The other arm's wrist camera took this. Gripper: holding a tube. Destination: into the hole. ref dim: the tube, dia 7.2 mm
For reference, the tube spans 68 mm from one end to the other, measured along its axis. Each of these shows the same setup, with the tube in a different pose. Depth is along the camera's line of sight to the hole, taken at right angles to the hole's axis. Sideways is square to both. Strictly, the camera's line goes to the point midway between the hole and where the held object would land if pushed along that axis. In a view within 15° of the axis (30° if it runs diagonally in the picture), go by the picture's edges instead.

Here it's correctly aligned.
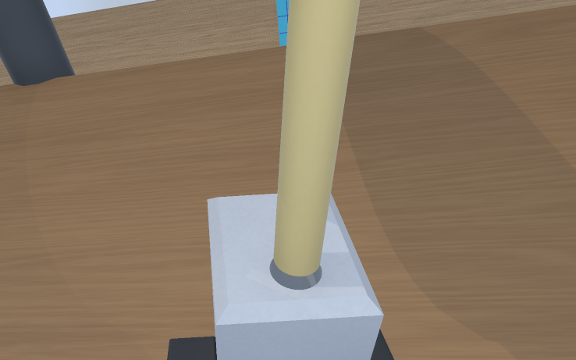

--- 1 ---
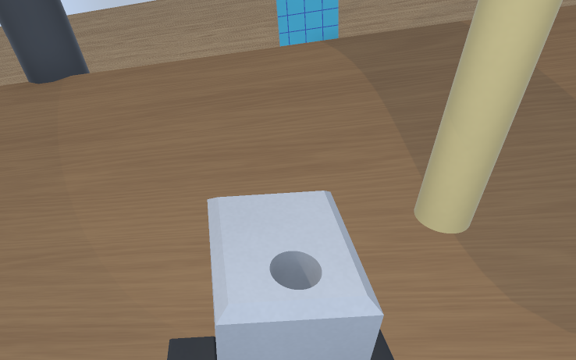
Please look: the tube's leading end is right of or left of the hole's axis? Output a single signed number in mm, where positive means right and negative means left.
18.2
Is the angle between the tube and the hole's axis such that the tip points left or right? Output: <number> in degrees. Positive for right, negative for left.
-0.2
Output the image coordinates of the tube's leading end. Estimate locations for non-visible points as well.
(441, 216)
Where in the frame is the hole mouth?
(295, 269)
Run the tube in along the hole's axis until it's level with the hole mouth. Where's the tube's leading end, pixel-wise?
(422, 270)

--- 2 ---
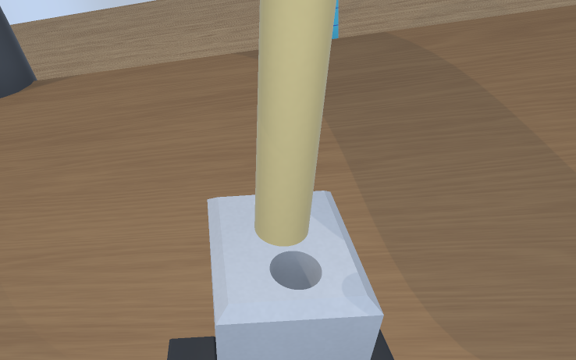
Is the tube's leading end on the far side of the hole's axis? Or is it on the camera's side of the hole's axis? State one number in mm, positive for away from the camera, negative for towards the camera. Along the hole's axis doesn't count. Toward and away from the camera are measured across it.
-4.9
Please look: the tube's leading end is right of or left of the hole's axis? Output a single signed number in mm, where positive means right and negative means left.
-2.6
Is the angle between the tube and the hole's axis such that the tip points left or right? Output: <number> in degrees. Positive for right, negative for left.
0.0
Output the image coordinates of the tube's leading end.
(281, 227)
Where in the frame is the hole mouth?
(295, 269)
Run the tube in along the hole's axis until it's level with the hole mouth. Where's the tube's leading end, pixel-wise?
(276, 291)

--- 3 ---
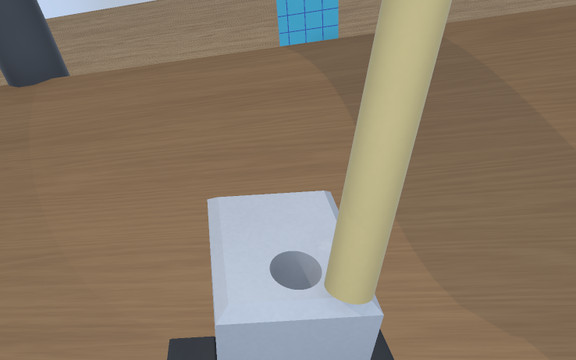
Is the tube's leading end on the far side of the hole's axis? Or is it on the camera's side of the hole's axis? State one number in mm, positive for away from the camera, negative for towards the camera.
-2.5
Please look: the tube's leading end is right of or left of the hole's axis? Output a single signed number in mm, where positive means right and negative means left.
8.2
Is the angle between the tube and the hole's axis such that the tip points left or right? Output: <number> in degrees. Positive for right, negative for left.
-1.9
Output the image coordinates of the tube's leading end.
(348, 288)
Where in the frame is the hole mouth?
(295, 269)
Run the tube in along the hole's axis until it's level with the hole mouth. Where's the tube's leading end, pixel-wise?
(347, 292)

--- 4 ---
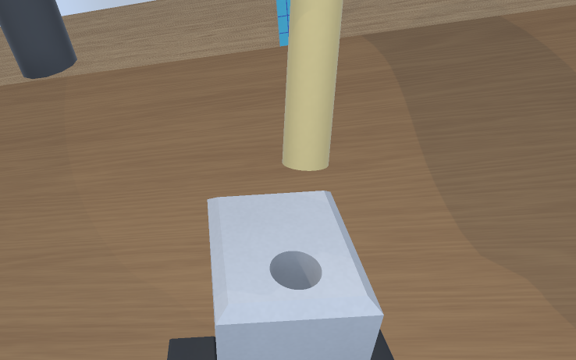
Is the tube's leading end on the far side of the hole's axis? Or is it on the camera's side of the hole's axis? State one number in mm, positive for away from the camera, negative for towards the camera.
9.9
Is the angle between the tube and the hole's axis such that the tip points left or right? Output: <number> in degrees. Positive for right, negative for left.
1.8
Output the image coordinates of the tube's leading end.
(305, 163)
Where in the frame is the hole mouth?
(295, 269)
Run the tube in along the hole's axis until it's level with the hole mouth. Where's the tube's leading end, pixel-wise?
(298, 227)

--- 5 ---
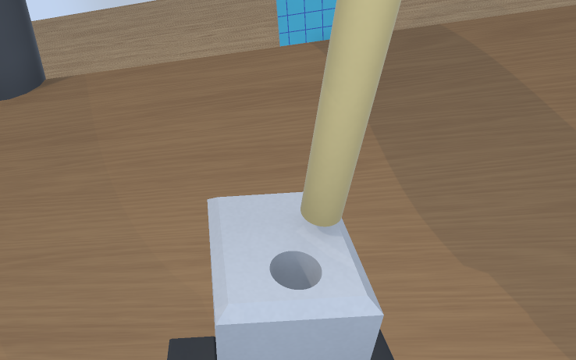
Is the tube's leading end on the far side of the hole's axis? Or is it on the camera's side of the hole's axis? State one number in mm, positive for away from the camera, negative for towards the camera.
12.1
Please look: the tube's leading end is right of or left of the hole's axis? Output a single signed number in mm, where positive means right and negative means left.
3.0
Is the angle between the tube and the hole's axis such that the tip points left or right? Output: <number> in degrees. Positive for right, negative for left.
-2.9
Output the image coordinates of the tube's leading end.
(321, 211)
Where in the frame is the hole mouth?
(295, 269)
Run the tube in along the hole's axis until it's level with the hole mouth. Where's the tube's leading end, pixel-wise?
(319, 222)
